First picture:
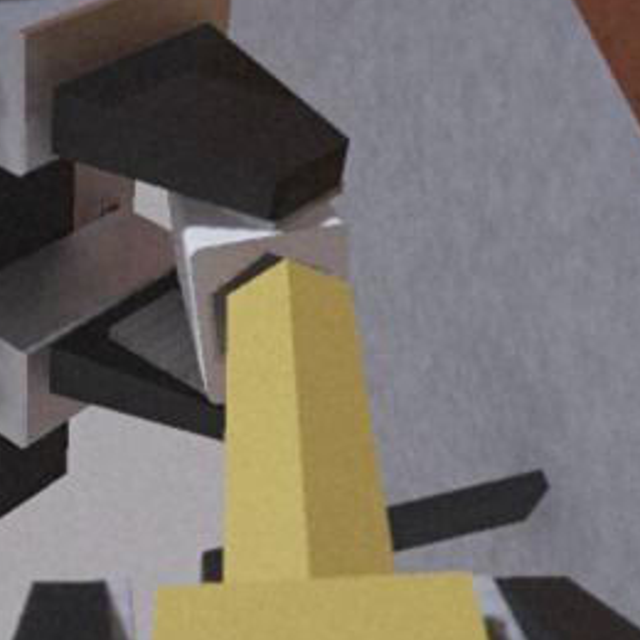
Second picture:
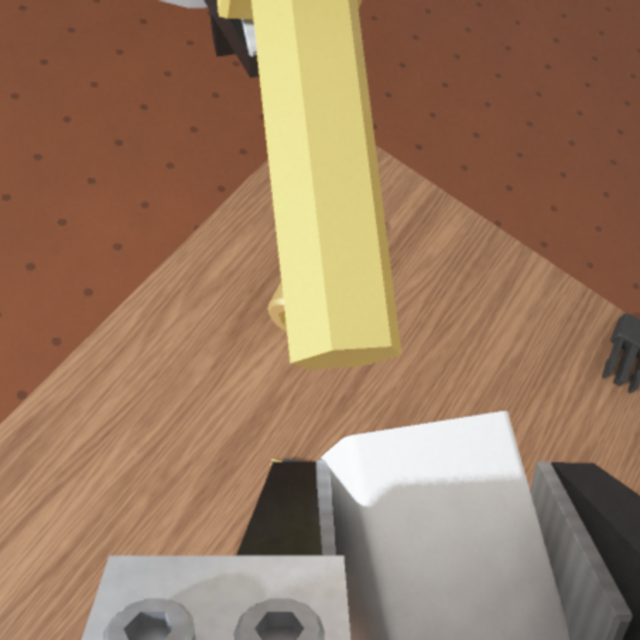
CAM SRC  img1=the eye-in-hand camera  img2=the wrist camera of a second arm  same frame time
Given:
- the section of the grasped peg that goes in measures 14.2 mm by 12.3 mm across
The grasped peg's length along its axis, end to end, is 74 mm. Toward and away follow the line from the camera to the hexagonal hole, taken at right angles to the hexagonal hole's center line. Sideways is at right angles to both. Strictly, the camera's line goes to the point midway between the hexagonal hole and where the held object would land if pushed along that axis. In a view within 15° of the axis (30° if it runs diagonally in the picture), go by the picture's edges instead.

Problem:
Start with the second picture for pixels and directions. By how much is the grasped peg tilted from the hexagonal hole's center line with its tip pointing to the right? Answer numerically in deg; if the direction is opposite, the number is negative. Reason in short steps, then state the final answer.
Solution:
Tip at [347, 358]
30 mm back along its center line: [320, 128]
If it were straight, that would be at [299, 147]
The difference has a component of 25.2 px to the right
At about 7.72 px/mm, that's 25.2 / 7.72 = 3.3 mm
Its back end leans asin(3.3 / 30) = 6° that way, so its tip points to the left
Answer: -6

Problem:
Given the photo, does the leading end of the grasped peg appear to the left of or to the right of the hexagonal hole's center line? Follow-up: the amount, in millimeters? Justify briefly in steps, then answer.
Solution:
Tip at [347, 358], hexagonal hole at [403, 440]
Gap along the axis ≈ 11.2 mm
Pushed straight in, it lands at [367, 447]
Its miss has a component of 36.8 px to the left
Scale that way ≈ 8.39 px/mm
Offset = 36.8 / 8.39 = 4.4 mm
Answer: 4.4 mm left

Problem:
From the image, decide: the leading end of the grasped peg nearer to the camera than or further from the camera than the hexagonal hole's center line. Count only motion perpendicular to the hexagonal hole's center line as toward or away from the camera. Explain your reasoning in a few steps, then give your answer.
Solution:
The second picture: tip at [347, 358], hexagonal hole at [403, 440]
The first picture: tip at [289, 320], hexagonal hole at [274, 317]
Let g be the gap along the axis, d the offset away from the second picture's camera, and s the offset to the right in the second picture
s ≈ -4.4 mm
In the second picture it looks 11.3 mm out along the axis: 0.99 g - 0.15 d = 11.3
In the first picture it looks 1.4 mm across the axis (right is positive): 0.81 d - 0.58 s = 1.4
Solving: g = 11.2 mm, d = -1.4 mm
Answer: Nearer

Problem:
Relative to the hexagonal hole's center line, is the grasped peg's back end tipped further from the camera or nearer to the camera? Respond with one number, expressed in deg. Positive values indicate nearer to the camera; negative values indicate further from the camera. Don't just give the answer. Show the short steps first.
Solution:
Tip at [347, 358]
30 mm back along its center line: [320, 128]
If it were straight, that would be at [299, 147]
The difference has a component of 15.1 px nearer to the camera
At about 4.63 px/mm, that's 15.1 / 4.63 = 3.3 mm
Its back end leans asin(3.3 / 30) = 6° that way, so its tip points further from the camera
Answer: 6
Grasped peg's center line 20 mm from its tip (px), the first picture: [297, 427]
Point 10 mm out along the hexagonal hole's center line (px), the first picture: [289, 355]
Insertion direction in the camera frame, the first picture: [-0.02, -0.55, 0.84]
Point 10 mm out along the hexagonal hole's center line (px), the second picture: [384, 362]
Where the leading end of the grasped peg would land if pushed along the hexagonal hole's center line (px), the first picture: [272, 279]
